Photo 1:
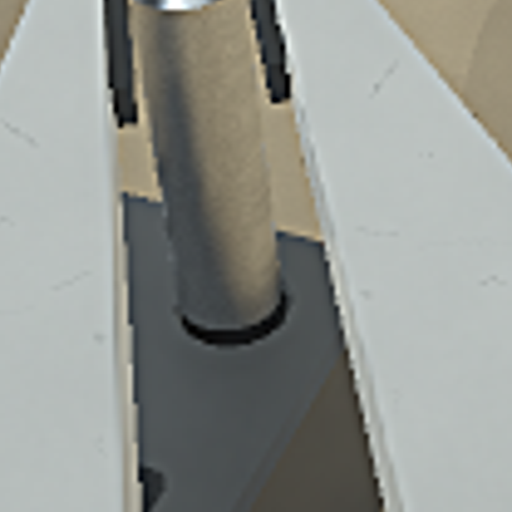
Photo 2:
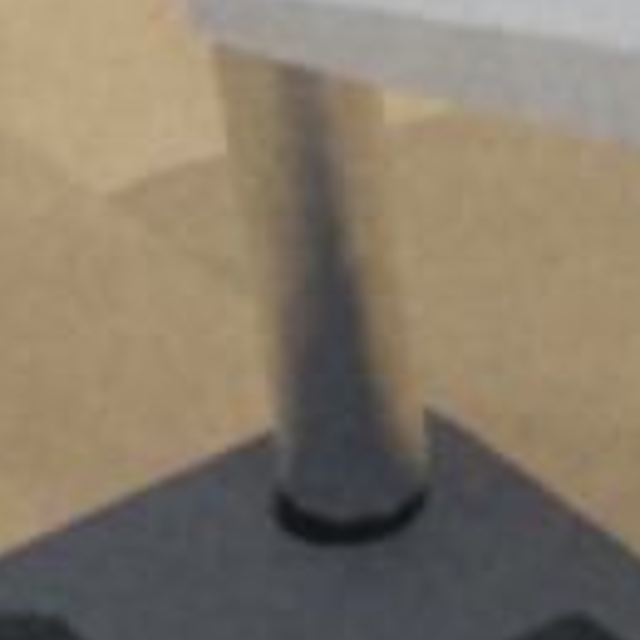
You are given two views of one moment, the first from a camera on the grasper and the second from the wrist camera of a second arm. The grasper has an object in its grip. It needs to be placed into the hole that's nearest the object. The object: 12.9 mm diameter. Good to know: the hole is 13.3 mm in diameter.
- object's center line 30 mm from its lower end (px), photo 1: (201, 99)
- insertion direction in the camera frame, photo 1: [0.10, 0.89, 0.45]
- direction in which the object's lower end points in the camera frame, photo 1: [0.10, 0.89, 0.45]
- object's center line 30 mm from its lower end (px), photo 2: (314, 188)
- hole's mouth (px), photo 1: (233, 303)
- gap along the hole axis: 1.7 mm
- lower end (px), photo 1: (231, 300)
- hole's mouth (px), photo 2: (348, 498)
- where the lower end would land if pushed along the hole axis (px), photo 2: (360, 502)
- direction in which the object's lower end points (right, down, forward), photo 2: [0.07, 0.76, 0.65]
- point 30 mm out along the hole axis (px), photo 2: (304, 203)
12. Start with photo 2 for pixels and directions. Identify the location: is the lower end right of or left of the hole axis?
right
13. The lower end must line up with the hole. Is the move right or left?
left
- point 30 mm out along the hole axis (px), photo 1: (205, 105)
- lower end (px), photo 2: (358, 486)
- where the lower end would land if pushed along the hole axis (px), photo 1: (232, 311)
